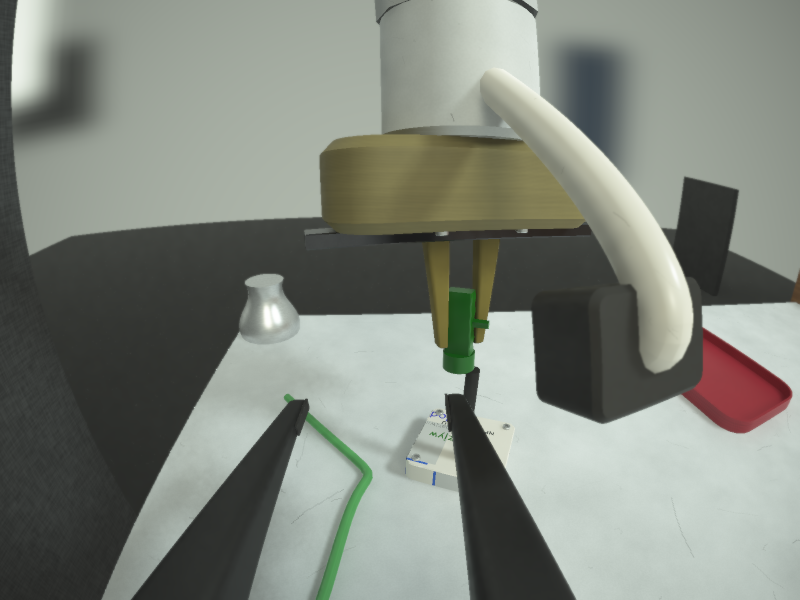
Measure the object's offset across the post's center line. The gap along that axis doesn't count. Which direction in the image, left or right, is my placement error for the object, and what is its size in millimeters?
Left, 7 mm

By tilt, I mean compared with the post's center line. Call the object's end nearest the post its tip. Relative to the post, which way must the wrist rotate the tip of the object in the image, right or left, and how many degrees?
Left, 3 degrees

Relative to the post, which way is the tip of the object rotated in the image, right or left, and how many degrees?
Right, 3 degrees

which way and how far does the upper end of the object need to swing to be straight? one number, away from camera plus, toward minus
-5°

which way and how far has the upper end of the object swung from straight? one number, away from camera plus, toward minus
+5°
